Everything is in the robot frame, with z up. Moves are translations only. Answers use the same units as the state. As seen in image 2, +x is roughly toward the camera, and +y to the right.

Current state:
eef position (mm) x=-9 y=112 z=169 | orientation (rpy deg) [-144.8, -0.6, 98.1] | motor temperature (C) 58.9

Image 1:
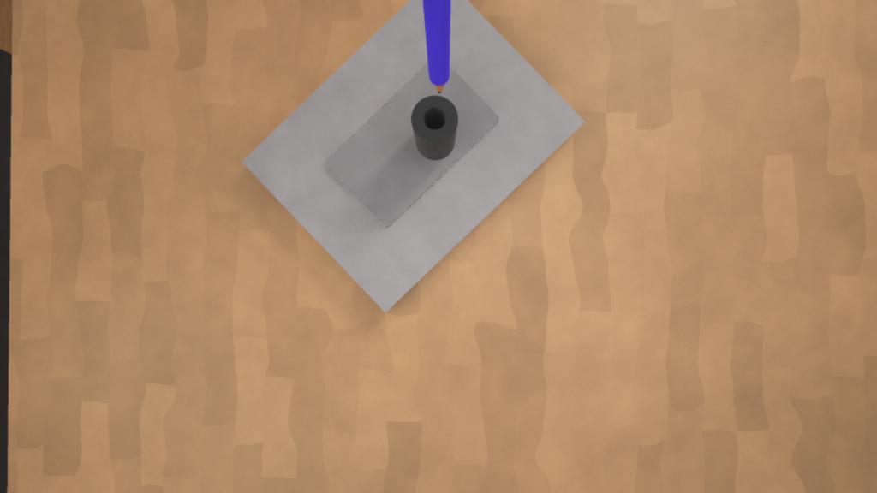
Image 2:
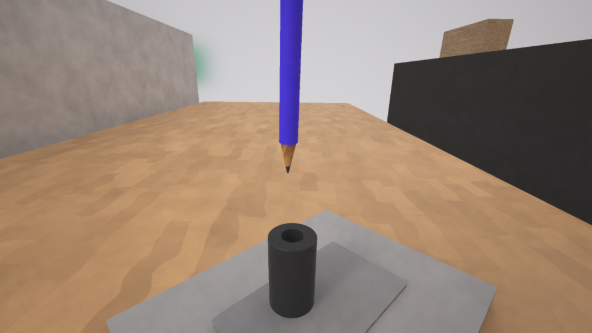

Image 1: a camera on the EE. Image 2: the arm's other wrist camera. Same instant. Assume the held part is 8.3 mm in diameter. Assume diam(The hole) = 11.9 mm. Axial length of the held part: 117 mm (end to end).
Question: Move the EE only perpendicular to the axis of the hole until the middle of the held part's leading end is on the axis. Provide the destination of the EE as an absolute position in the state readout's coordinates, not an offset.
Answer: x=-9 y=114 z=169
